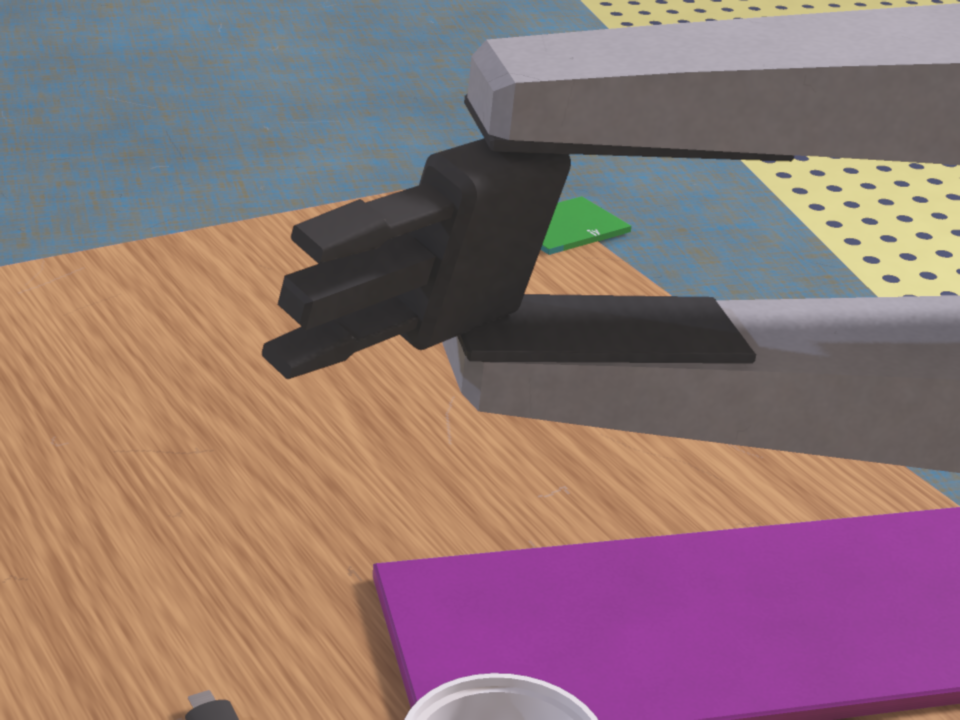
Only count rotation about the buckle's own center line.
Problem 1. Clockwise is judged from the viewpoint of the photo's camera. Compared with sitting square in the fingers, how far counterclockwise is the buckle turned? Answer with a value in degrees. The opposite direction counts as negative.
-15.7
